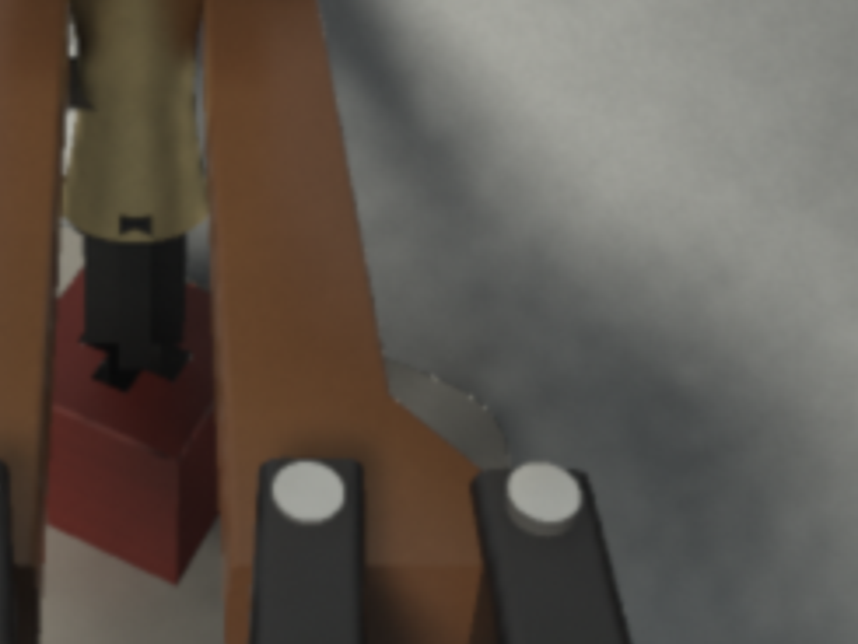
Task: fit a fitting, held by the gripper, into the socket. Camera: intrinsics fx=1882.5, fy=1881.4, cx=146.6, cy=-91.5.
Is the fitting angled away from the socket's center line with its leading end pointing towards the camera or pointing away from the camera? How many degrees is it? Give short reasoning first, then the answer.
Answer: Leading end at x=134, y=332
30 mm back along its center line: x=135, y=115
If it were straight, that would be at x=132, y=125
The difference has a component of 9.9 px away from the camera
At about 7.32 px/mm, that's 9.9 / 7.32 = 1.4 mm
Its tail end leans asin(1.4 / 30) = 3° that way, so its leading end points towards the camera
So: 3° towards
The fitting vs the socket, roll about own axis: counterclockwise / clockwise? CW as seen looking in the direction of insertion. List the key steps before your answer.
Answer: Across its leading end, its midline runs from x=87, y=332 to x=181, y=333
Matched to the socket, that would run from x=93, y=316 to x=176, y=350
So it's rolled about 28° counterclockwise
So: Counterclockwise
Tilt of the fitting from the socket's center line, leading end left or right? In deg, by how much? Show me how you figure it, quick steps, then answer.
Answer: Leading end at x=134, y=332
30 mm back along its center line: x=135, y=115
If it were straight, that would be at x=132, y=125
The difference has a component of 3.9 px right
At about 10.51 px/mm, that's 3.9 / 10.51 = 0.4 mm
Its tail end leans asin(0.4 / 30) = 1° that way, so its leading end points left
So: 1° left
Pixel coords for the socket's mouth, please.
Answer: x=135, y=347
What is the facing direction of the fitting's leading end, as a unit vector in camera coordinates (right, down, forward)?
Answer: [-0.01, 0.82, 0.57]
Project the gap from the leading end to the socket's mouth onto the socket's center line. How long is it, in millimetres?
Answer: 2.4 mm
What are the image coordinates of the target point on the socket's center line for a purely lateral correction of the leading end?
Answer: x=135, y=332
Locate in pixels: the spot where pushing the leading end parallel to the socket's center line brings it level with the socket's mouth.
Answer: x=134, y=347
